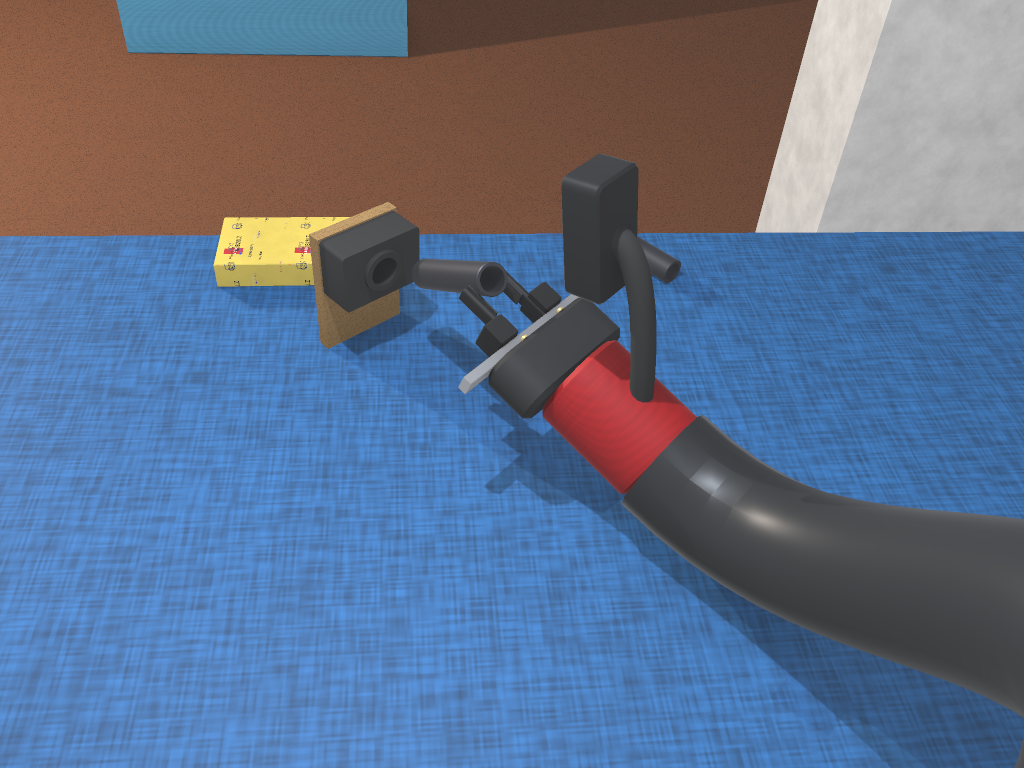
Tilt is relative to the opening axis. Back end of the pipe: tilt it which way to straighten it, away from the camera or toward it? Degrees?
Away from the camera, 32°

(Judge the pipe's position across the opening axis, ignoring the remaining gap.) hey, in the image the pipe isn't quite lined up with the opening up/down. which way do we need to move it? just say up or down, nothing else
down

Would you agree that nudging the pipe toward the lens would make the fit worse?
No

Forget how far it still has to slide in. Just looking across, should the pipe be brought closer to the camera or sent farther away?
closer

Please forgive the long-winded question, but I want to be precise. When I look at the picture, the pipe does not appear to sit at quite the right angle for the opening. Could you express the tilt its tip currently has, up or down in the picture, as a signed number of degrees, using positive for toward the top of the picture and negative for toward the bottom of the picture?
-11°
